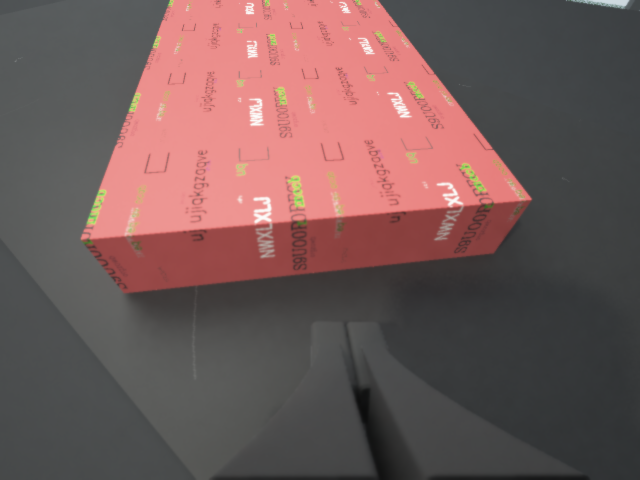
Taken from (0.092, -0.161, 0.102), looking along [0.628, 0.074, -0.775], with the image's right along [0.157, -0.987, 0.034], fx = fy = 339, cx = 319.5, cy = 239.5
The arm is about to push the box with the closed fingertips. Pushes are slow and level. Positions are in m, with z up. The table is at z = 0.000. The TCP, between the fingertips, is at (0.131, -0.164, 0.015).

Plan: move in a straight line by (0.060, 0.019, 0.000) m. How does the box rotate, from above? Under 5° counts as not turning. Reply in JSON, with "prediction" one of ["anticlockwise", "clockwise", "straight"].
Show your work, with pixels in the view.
The push goes from (345, 336) to (313, 182).
In the view, it goes mostly up.
The center of mass is at (292, 96).
The push's line passes through the center of mass.
Pushing up, through the center of mass, slides it with almost no turn.
Answer: {"prediction": "straight"}

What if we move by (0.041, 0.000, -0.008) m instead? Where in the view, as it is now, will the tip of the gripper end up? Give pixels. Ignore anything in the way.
(355, 240)
